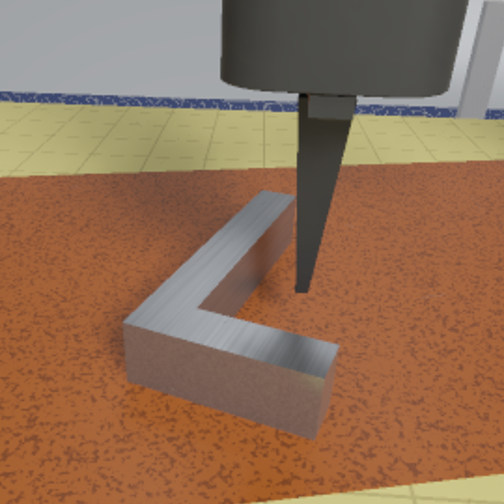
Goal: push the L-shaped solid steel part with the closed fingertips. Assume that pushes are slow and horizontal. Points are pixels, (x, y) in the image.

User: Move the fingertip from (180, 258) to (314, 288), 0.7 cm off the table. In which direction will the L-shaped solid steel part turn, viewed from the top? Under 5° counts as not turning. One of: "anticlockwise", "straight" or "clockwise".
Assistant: clockwise
